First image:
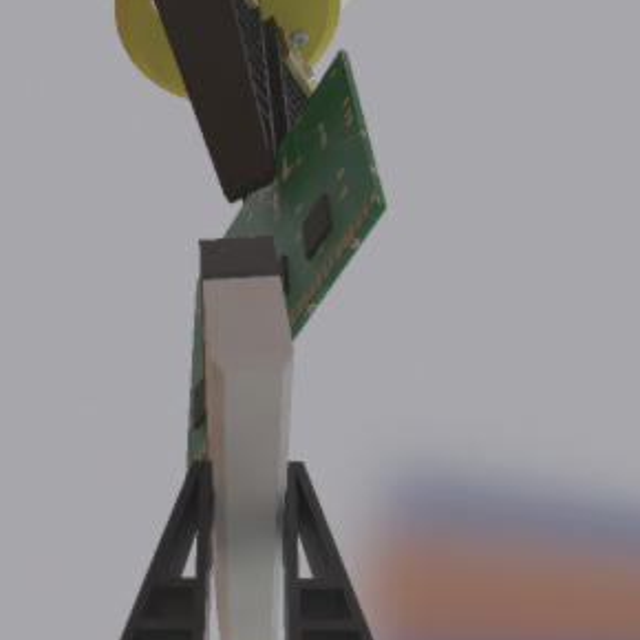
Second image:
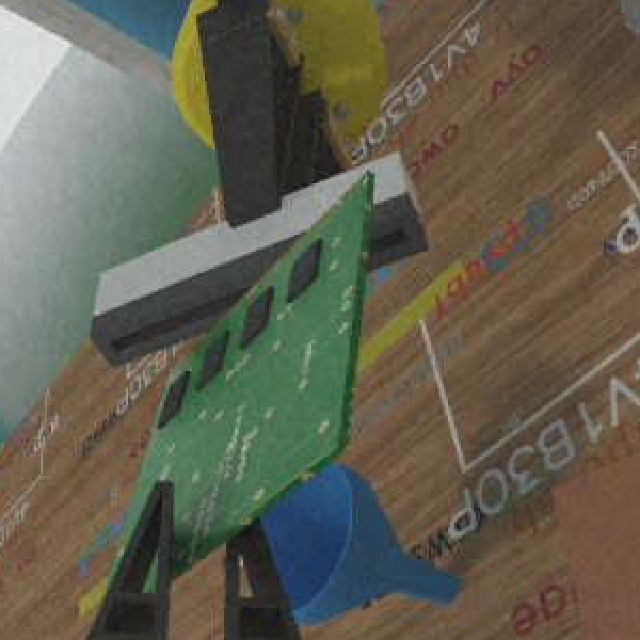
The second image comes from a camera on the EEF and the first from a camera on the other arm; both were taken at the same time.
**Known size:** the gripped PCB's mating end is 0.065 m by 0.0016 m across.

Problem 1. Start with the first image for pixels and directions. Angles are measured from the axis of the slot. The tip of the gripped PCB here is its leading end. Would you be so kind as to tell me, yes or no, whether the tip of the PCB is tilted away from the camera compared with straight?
No

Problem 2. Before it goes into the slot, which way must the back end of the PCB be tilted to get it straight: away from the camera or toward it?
The back end must be tilted 7° toward the camera.

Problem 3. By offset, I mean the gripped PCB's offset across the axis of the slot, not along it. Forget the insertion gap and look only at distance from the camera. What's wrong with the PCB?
Too close to the camera.

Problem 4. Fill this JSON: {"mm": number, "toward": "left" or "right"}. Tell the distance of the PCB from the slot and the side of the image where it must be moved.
{"mm": 8, "toward": "left"}

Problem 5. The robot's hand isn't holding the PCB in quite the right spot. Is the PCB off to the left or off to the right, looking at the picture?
It's off to the right.

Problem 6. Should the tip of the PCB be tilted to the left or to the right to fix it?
The tip should be tilted to the right.

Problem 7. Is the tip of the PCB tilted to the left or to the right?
The tip is tilted to the left.
